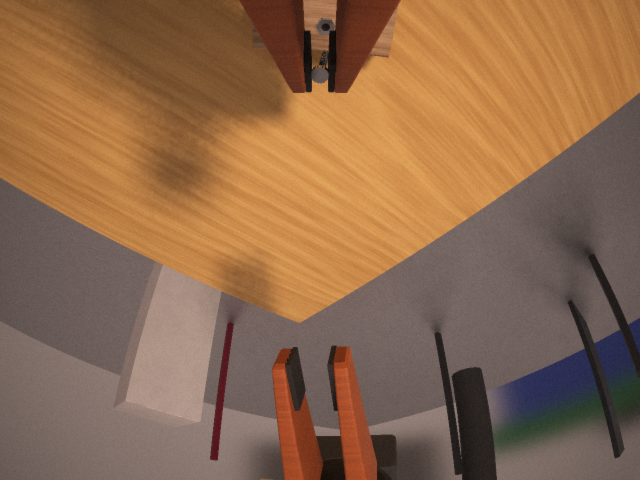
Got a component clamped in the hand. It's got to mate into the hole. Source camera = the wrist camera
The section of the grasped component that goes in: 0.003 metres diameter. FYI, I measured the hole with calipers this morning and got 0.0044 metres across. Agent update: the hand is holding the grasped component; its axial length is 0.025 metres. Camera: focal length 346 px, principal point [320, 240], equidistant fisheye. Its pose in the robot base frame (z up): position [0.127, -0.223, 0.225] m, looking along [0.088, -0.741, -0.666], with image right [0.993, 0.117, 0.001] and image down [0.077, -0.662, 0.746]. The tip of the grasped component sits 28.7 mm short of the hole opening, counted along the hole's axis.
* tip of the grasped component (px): [325, 53]
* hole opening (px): [325, 27]
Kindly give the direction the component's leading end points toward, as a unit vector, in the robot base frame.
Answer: [0.10, 0.07, -0.99]
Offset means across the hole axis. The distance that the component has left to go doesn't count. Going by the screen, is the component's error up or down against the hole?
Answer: The error is down on the screen.
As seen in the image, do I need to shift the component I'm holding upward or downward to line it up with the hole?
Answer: upward
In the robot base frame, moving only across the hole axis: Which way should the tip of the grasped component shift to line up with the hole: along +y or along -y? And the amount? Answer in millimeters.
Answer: +y, 5.7 mm
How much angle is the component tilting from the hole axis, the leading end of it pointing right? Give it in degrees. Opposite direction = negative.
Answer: +6.1
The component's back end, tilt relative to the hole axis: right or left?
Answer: left
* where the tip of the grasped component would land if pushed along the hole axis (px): [324, 37]
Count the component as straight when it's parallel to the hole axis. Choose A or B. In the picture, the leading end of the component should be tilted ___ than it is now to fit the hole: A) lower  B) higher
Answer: A
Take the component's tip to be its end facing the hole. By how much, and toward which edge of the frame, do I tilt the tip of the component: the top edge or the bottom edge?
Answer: 3.3° toward the bottom edge
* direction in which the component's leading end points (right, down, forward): [0.10, -0.78, 0.62]
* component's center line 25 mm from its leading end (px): [319, 75]
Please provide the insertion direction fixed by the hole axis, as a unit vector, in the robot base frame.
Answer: [0.00, 0.00, -1.00]
